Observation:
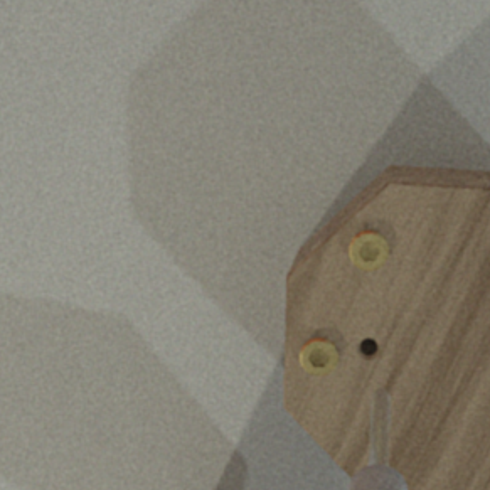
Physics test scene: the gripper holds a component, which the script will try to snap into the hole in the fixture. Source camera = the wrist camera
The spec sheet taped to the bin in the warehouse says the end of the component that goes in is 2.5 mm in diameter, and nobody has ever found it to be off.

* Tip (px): [381, 387]
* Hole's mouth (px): [368, 347]
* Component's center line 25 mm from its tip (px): [378, 466]
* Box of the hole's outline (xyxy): [359, 338, 377, 356]
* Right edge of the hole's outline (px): [378, 347]
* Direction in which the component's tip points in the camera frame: [0.00, -0.47, 0.88]
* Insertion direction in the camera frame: [0.00, -0.37, 0.93]

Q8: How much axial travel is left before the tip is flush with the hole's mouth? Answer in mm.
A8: Can't tell exactly from nearly end-on: probably 9 to 29 mm. A side view would settle it.
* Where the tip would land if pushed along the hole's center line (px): [383, 345]

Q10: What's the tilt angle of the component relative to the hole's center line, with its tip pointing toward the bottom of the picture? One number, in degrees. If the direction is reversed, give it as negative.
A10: -7

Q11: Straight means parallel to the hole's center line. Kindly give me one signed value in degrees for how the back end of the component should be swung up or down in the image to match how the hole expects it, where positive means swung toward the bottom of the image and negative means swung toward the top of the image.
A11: -7°

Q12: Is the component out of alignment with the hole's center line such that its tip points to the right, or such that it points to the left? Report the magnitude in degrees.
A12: 0 deg
